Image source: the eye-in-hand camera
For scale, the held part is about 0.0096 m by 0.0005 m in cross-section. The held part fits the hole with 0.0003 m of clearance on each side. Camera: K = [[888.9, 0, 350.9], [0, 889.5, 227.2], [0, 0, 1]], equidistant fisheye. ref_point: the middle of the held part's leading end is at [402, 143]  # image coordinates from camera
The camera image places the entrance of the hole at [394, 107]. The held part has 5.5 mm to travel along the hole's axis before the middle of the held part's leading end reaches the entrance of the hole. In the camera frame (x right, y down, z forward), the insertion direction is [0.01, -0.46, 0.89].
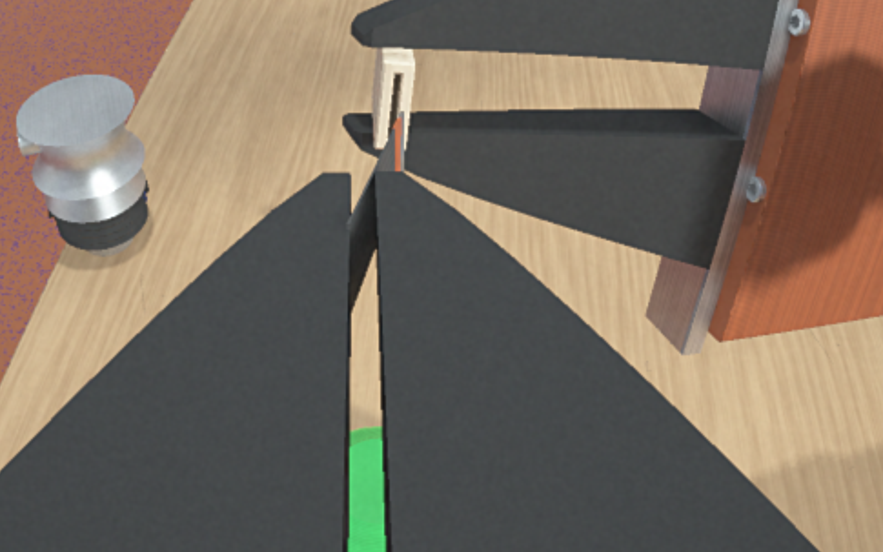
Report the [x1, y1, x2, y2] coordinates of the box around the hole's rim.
[387, 73, 402, 139]
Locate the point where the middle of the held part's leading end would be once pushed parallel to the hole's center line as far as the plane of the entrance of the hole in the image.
[400, 129]
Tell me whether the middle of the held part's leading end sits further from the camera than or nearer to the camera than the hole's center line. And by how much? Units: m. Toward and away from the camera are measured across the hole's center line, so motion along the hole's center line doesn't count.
further, 0.0037 m
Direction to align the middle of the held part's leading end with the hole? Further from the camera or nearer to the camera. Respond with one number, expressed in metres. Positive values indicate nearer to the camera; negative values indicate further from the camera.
0.0037
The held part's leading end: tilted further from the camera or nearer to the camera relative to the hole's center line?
further
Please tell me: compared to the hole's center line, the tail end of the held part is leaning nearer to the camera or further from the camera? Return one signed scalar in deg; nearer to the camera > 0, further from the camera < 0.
7
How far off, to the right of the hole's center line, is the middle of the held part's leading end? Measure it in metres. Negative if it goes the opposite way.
0.0005
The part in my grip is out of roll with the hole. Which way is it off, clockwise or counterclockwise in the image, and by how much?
Counterclockwise, by 6°.
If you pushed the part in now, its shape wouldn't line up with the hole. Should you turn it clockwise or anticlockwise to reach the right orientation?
Turn it clockwise.
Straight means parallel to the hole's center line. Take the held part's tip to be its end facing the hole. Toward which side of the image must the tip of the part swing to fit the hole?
Left
